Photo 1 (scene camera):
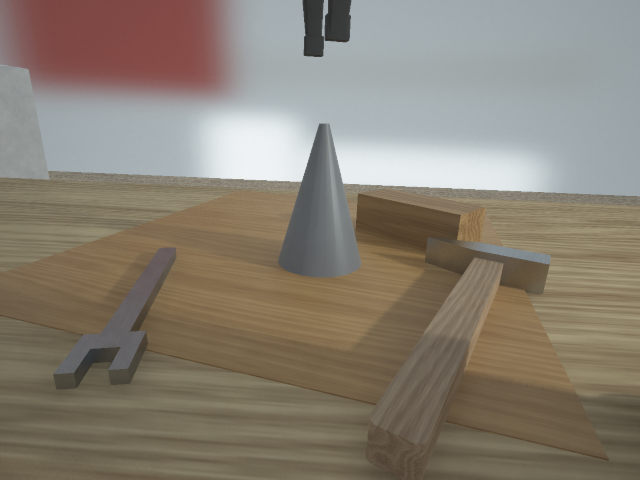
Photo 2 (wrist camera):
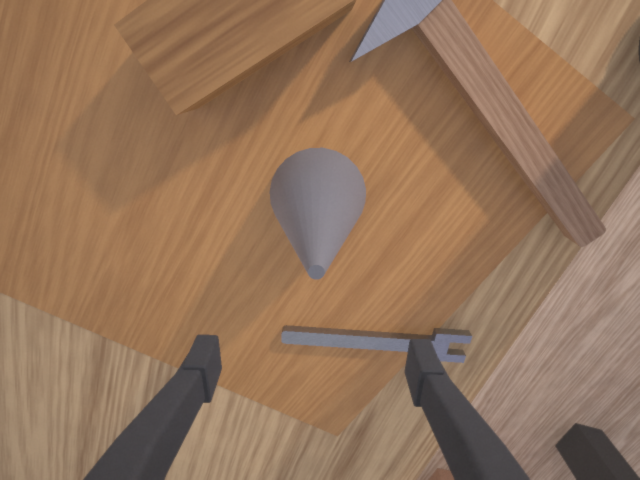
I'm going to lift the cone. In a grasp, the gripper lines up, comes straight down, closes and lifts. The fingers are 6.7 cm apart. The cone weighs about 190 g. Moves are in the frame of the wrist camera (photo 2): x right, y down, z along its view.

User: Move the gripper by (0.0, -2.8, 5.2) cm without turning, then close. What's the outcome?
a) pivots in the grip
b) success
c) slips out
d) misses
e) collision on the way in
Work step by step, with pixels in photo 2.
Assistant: Open fingertips: (248, 265) and (381, 268)
Their height above the table: 11.7 cm
Way in: clear.
The fingers overlap it by 0.4 cm from their tips.
Width at the pads: 0.9 cm
Once gripped, the pads press on it about 15° from head-on.
Weight: about 190 g
Center of mass: (317, 211), 0.0 cm horizontally from the middle of where it's gripped
The pads can hold that.
Answer: b
